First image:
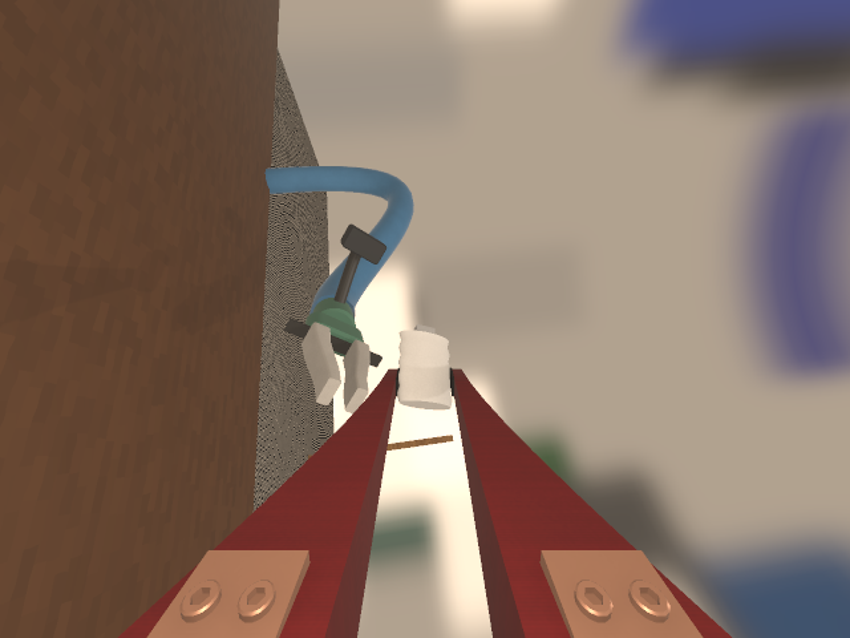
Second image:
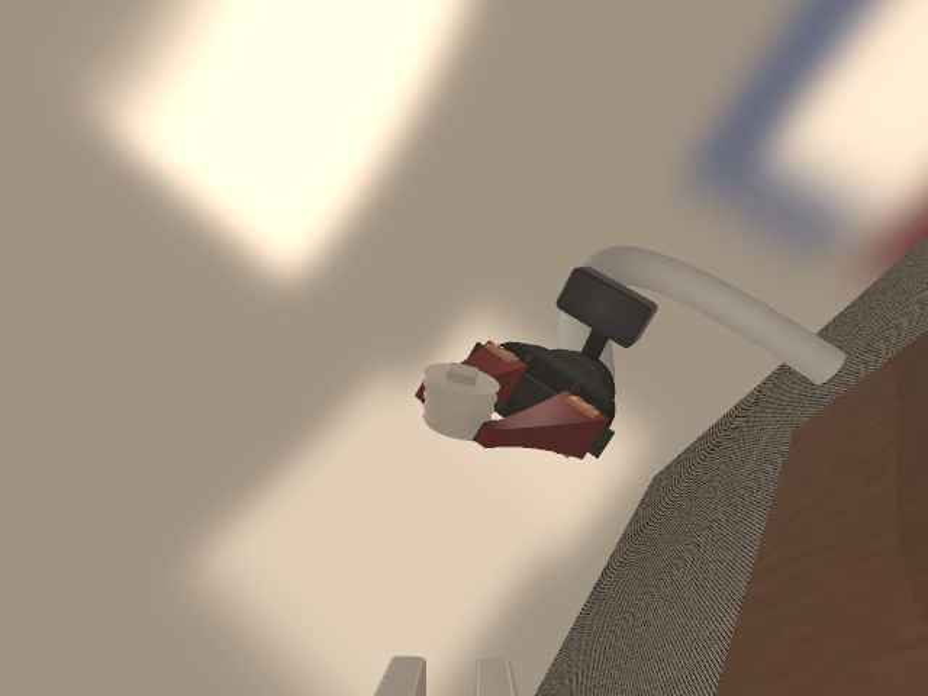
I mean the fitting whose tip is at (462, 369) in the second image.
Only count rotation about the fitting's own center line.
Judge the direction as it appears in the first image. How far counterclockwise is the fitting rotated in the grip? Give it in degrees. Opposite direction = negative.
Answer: -25
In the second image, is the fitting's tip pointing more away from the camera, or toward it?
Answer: toward
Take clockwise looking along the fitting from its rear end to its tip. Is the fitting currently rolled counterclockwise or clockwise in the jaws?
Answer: clockwise
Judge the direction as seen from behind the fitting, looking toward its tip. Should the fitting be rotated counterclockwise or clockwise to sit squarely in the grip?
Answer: counterclockwise
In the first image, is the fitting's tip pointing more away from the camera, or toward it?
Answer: away
